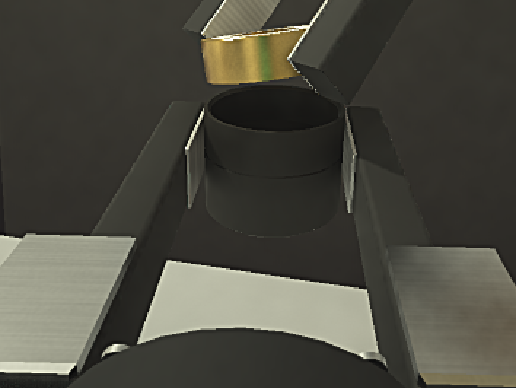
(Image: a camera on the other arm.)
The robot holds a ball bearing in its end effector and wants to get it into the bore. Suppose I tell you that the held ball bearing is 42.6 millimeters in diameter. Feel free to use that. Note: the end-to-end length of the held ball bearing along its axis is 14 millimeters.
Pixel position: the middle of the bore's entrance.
(275, 105)

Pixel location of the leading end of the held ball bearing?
(269, 71)

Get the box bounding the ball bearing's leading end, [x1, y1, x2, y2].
[206, 61, 332, 84]

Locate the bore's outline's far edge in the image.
(275, 86)

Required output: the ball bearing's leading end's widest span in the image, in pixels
126 px

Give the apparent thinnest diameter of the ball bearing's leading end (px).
15 px

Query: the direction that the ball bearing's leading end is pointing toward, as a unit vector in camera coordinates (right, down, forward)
[0.12, 0.98, 0.13]

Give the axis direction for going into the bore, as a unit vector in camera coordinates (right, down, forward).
[-0.04, 0.96, 0.29]

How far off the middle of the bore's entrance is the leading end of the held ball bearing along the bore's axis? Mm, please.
11.7 mm

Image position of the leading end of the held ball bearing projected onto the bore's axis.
(276, 72)

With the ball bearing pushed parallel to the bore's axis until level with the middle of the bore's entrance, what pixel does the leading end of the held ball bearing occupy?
(269, 104)

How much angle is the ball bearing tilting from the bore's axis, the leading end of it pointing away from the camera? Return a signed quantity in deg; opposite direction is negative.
-9

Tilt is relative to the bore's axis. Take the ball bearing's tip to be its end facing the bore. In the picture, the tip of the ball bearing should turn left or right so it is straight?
left

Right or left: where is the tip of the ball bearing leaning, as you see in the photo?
right
